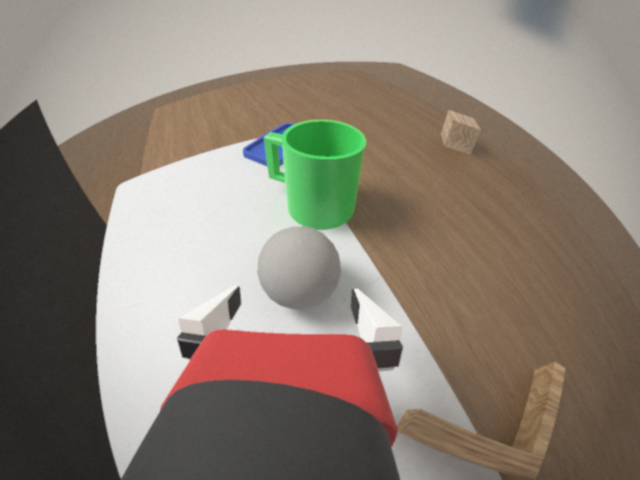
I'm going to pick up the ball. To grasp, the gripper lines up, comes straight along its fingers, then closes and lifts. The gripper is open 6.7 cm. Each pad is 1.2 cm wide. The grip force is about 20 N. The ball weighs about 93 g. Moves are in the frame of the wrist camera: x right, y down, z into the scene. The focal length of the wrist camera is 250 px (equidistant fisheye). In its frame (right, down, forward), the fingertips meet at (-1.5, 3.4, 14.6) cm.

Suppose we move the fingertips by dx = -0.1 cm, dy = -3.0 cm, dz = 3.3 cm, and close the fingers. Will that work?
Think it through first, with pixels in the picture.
Open fingertips: (252, 244) and (344, 246)
Their height above the table: 5.9 cm
Way in: clear.
The fingers overlap it by 1.5 cm from their tips.
They meet a corner or a slope.
That's too steep for friction to hold.
Answer: No
